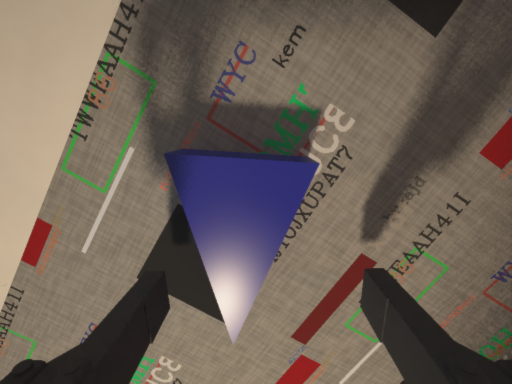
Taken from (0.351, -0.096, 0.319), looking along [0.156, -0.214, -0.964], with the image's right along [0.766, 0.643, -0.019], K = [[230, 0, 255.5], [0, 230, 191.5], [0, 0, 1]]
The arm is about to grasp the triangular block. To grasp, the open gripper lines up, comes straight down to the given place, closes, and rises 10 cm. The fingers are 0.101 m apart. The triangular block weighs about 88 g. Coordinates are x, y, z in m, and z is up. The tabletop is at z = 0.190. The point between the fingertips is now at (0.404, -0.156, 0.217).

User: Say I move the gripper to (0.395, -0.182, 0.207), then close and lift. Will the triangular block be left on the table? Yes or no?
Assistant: No

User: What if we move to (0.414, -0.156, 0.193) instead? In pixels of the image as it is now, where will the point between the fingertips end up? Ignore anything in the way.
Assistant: (275, 271)

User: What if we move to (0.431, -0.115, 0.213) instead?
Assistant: (354, 261)
